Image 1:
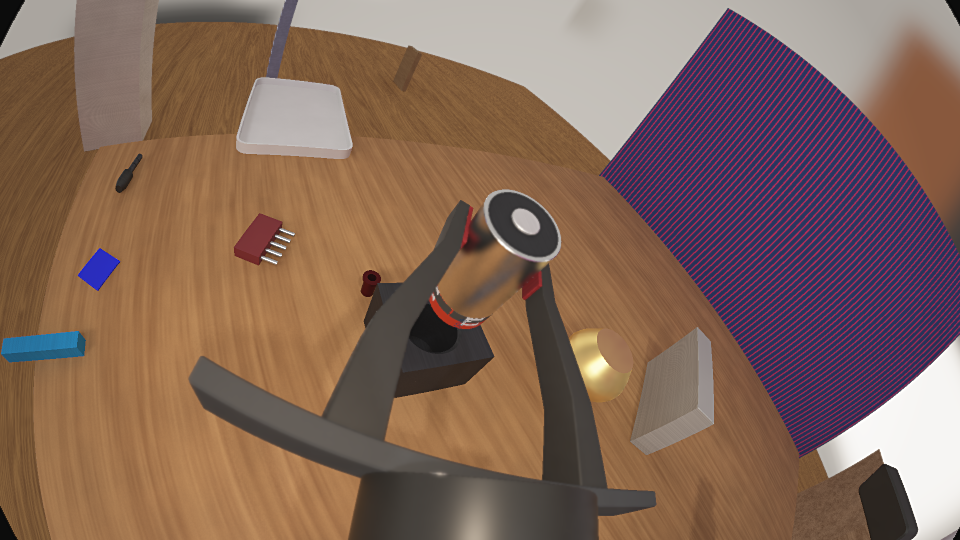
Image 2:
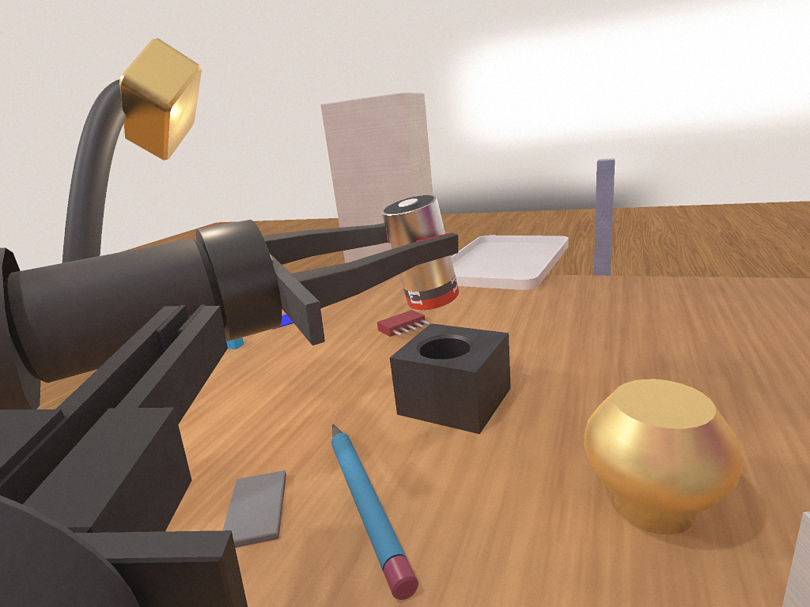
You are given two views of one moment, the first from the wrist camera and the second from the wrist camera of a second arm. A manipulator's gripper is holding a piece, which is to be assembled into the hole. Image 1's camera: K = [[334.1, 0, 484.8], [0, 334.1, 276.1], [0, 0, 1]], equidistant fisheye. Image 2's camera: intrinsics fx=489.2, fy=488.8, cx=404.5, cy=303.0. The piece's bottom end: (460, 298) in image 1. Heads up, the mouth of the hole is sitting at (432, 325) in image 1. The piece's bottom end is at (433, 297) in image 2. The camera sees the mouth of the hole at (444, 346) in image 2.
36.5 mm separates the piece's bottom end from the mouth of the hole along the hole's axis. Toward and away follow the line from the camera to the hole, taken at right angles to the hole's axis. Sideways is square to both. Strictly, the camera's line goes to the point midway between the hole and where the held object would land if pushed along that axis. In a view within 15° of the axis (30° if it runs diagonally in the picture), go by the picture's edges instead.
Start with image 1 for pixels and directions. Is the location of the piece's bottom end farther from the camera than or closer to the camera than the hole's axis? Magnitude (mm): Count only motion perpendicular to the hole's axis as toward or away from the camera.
closer, 5 mm

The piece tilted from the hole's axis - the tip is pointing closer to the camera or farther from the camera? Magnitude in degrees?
farther, 10°
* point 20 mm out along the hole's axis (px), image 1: (445, 306)
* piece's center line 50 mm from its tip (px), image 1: (510, 240)
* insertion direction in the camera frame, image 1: [-0.46, 0.62, 0.63]
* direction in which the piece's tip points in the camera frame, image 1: [-0.44, 0.50, 0.75]
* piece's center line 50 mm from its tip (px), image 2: (413, 222)
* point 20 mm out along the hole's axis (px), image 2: (442, 318)
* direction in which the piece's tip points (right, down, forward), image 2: [0.26, 0.87, 0.41]
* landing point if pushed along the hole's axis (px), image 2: (438, 350)
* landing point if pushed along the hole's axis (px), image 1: (434, 335)

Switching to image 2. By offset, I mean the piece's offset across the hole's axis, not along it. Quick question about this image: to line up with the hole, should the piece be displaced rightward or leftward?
It should be displaced rightward.

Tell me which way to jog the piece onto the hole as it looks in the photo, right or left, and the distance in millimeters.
Right, 4 millimeters

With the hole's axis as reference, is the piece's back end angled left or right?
left
